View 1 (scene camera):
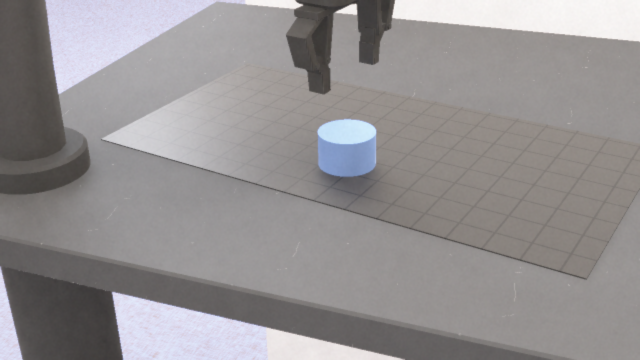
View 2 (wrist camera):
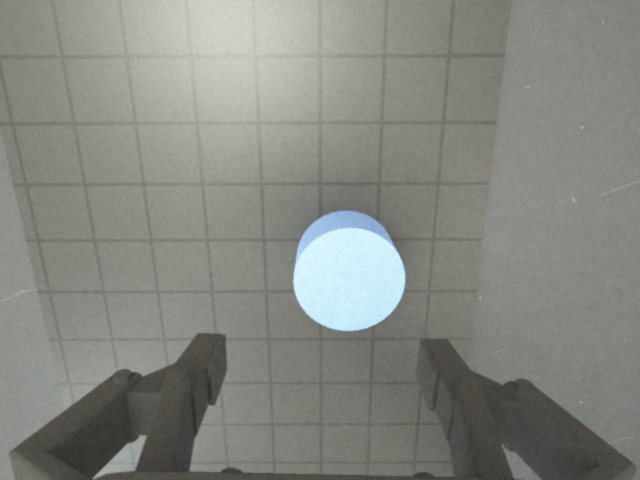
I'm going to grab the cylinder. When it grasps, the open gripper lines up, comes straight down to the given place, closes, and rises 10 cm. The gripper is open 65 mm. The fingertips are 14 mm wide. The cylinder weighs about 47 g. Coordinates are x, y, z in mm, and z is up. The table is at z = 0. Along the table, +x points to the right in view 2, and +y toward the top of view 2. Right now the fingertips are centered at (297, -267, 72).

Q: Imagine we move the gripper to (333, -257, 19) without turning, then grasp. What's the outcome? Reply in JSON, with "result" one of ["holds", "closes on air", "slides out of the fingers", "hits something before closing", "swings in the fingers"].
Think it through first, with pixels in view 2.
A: Open fingertips: (329, 266) and (472, 270)
Their height above the table: 19 mm
Way in: a finger hits the cylinder at (328, 289).
Answer: {"result": "hits something before closing"}

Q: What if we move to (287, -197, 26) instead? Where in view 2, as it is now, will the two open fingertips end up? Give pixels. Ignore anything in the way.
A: (211, 132) and (377, 137)

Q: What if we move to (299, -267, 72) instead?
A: (230, 352) and (421, 356)

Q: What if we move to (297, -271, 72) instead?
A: (228, 363) and (417, 368)
